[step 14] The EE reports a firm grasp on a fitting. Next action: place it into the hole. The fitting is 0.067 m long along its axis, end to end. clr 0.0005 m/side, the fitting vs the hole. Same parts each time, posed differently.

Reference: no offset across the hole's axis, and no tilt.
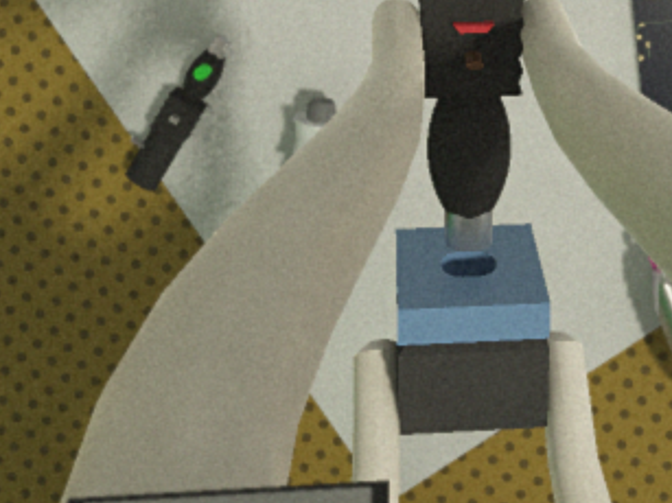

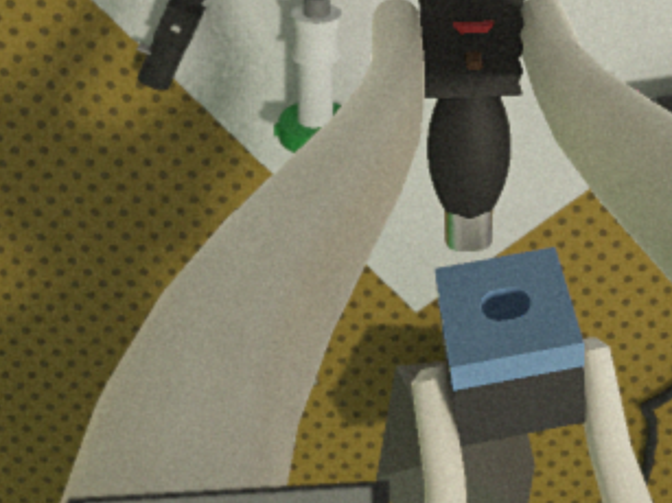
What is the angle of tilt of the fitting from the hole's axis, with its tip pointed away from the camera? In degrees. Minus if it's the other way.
-15

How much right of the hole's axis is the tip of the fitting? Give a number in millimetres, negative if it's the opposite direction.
-5.2

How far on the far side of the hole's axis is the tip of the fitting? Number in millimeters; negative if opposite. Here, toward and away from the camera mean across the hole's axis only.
-8.1

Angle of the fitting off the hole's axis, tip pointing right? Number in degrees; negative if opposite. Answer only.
-5

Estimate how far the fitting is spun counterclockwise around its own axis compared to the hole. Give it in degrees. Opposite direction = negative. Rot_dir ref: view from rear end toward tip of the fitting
-4

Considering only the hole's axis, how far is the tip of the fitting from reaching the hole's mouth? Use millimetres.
25.7 mm

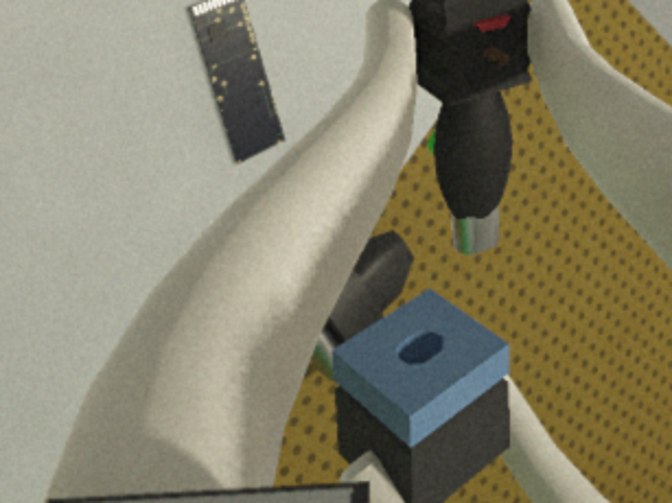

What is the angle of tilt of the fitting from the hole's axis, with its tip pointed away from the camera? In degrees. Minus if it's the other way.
-2

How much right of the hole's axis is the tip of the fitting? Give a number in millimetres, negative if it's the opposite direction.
9.6

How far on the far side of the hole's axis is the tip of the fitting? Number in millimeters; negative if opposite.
-9.5

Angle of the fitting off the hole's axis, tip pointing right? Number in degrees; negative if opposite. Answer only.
1

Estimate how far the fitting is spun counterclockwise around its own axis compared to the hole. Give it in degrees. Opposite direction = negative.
-13

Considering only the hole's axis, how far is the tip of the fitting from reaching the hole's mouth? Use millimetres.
27.3 mm

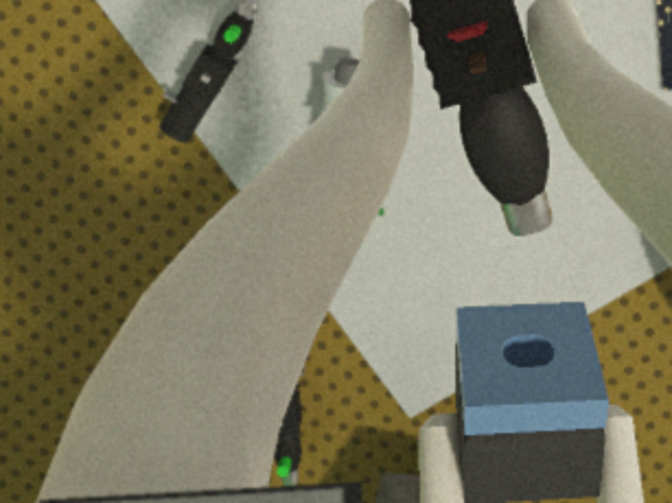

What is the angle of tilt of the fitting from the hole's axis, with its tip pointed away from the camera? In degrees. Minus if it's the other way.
-1

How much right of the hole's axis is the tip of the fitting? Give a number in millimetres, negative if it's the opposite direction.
-0.6

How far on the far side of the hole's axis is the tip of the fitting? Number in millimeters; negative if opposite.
1.5

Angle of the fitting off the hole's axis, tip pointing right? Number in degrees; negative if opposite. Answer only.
17

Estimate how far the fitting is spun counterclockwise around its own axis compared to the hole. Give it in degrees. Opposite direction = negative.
0

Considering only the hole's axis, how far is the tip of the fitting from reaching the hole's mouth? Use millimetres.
25.2 mm

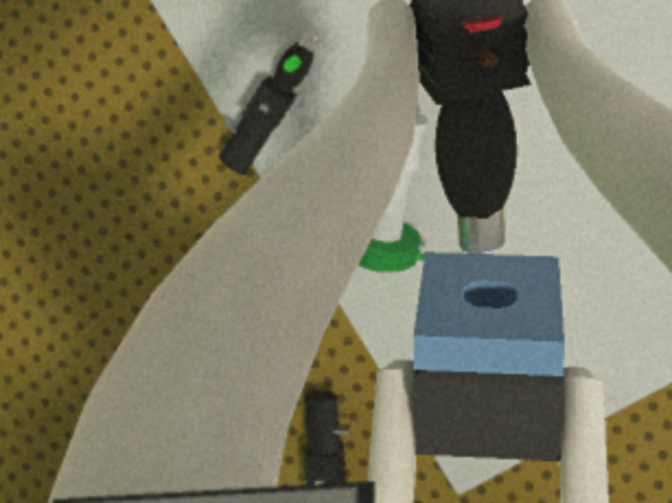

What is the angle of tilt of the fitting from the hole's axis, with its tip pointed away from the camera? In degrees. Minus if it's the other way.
-2

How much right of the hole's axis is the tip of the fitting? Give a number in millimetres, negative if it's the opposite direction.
-1.3

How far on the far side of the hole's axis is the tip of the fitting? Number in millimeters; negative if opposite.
-1.3

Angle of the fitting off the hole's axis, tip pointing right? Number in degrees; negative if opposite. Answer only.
4

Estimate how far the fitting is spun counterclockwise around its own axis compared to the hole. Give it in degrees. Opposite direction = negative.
22

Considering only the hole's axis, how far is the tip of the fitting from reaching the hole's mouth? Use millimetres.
10.2 mm

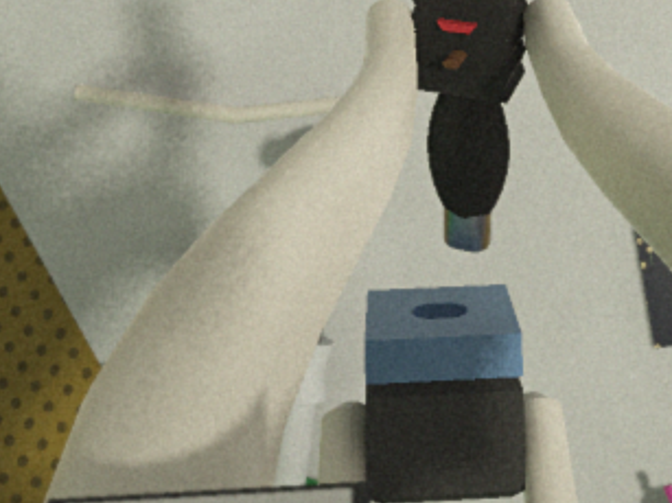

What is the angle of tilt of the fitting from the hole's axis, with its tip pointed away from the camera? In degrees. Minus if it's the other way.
18

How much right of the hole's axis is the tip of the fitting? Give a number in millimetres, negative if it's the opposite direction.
4.4

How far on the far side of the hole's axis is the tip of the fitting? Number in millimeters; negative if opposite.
1.8

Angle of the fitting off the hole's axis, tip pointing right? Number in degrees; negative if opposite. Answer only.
-1

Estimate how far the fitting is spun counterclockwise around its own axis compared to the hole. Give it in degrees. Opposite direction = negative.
-22

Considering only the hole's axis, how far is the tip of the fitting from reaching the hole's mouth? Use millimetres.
9.8 mm

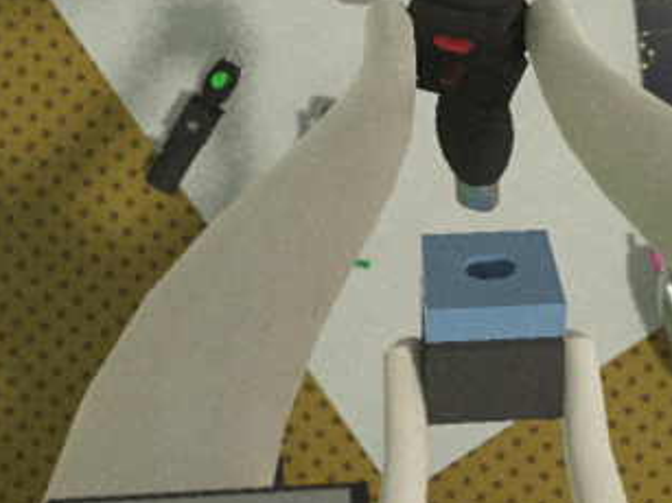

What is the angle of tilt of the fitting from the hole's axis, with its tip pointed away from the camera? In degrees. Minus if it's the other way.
17

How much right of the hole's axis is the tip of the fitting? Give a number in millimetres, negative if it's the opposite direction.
-2.2

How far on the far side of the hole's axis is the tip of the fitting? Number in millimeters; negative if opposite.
-0.4

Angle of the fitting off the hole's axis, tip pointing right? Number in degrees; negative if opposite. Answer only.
2

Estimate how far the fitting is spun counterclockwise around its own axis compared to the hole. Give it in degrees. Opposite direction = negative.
-26

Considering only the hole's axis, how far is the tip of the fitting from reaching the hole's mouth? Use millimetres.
13.3 mm

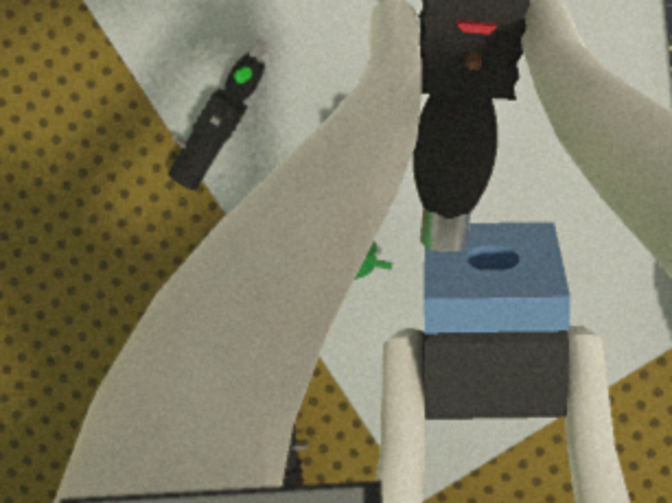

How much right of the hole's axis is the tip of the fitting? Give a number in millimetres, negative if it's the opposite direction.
-8.0

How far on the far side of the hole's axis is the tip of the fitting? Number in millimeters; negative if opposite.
-7.2

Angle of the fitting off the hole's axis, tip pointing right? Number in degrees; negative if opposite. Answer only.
-6

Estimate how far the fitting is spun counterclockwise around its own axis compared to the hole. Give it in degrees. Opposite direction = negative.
2

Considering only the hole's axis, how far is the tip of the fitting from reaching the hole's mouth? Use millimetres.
7.7 mm
